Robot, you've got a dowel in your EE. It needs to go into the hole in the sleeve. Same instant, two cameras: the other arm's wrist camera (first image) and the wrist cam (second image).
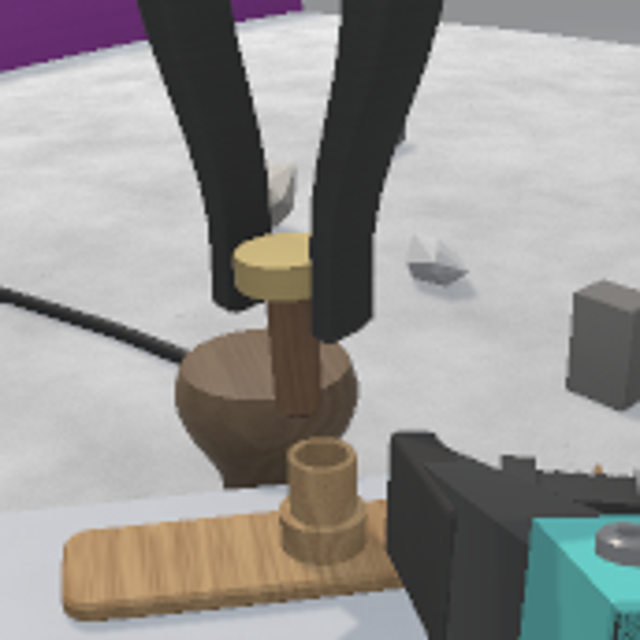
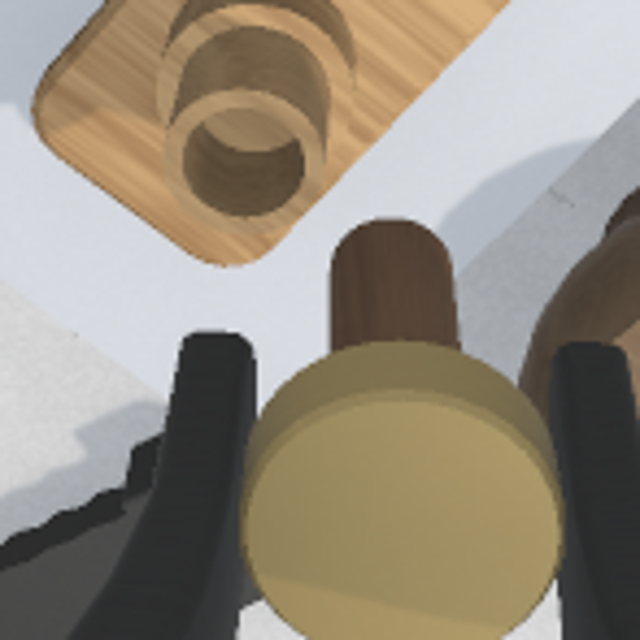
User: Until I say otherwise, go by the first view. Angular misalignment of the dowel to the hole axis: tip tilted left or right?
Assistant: right
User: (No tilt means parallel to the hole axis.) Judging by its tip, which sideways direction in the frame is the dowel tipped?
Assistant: Right
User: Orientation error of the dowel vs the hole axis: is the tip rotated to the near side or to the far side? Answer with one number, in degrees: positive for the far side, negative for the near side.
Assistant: 0
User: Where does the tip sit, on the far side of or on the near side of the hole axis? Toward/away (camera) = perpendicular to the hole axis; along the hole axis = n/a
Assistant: far side
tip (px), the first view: [299, 409]
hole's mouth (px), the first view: [322, 454]
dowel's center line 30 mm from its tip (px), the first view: [288, 270]
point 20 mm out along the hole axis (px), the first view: [320, 359]
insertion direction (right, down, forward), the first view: [0.07, 0.86, 0.51]
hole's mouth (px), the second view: [243, 163]
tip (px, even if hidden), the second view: [390, 263]
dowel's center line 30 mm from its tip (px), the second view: [400, 493]
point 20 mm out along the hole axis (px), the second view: [221, 298]
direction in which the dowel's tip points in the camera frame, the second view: [0.05, -0.30, 0.95]
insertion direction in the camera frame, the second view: [0.07, -0.33, 0.94]
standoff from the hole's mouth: 2.7 mm
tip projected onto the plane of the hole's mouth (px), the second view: [391, 245]
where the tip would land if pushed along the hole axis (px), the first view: [300, 421]
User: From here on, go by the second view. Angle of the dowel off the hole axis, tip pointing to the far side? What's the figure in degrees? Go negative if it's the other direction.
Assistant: 2
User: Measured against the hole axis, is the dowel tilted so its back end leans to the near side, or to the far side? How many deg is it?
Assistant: near side, 2 degrees
